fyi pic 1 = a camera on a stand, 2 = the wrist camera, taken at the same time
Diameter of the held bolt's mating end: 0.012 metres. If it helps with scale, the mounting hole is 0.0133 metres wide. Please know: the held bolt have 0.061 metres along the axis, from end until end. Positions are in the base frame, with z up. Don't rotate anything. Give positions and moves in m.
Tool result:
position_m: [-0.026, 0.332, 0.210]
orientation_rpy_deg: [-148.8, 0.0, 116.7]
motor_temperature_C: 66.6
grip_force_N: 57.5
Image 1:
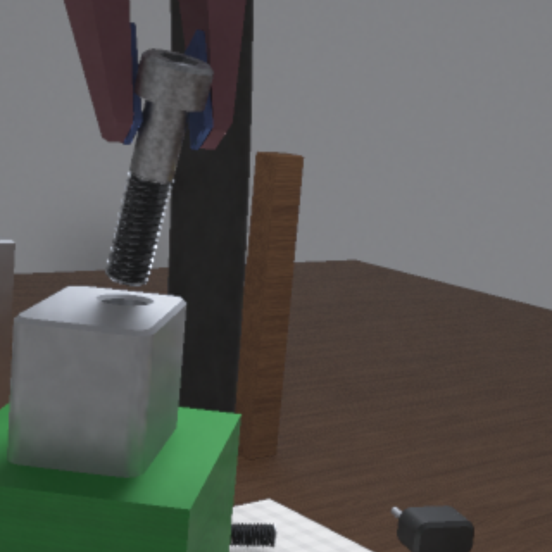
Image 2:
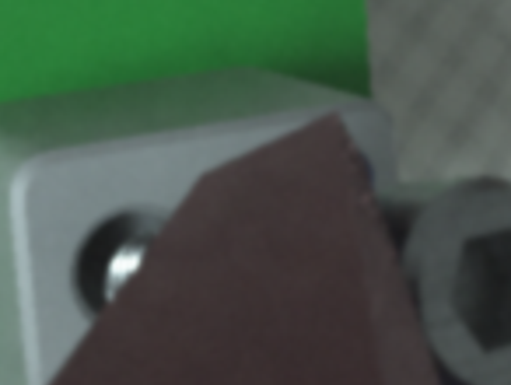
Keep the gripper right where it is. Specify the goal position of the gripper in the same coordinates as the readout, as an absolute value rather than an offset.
[-0.026, 0.332, 0.210]
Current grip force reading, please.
57.5 N
